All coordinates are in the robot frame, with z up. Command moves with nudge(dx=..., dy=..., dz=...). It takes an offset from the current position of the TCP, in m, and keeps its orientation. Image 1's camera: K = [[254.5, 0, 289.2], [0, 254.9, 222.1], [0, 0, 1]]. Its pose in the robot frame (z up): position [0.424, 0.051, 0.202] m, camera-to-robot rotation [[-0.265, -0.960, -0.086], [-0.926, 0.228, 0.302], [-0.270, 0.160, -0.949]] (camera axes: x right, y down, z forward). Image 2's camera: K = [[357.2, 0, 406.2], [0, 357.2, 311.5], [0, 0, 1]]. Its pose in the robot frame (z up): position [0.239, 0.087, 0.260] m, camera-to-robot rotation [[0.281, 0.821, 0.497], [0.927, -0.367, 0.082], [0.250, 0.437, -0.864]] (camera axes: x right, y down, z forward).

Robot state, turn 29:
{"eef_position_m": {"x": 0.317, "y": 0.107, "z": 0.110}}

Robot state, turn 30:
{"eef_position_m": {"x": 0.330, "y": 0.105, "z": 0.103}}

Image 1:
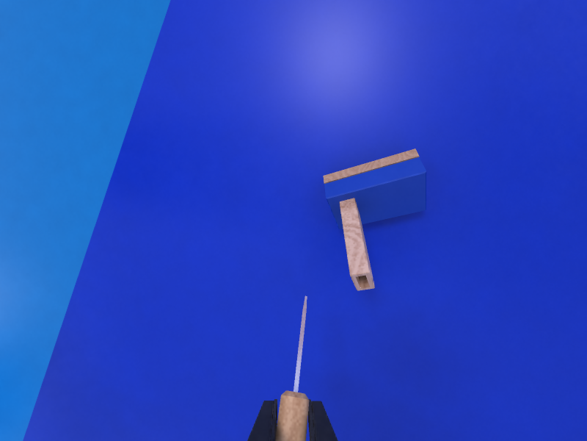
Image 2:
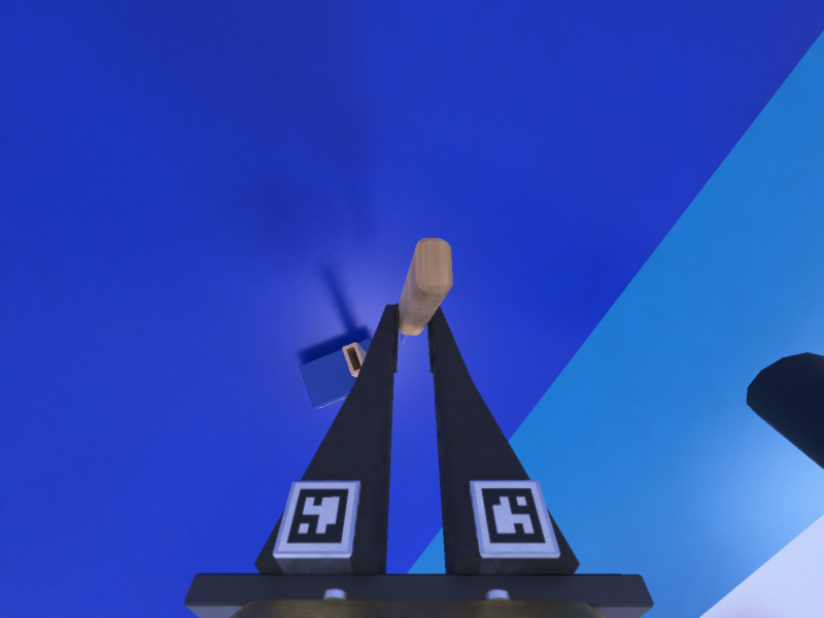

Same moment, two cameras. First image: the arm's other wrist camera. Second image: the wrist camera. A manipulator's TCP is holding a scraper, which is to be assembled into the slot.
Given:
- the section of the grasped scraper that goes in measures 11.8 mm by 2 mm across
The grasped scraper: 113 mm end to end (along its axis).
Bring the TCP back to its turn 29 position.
nudge(dx=-0.013, dy=0.002, dz=0.007)
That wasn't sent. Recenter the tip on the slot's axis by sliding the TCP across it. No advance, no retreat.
nudge(dx=0.001, dy=-0.034, dz=0.001)
